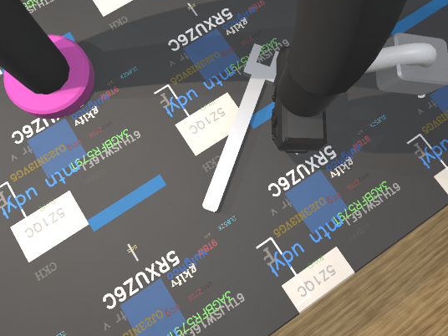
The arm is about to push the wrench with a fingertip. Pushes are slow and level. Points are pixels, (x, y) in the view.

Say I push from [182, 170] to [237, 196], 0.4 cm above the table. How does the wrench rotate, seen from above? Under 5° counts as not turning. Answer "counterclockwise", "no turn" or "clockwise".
counterclockwise
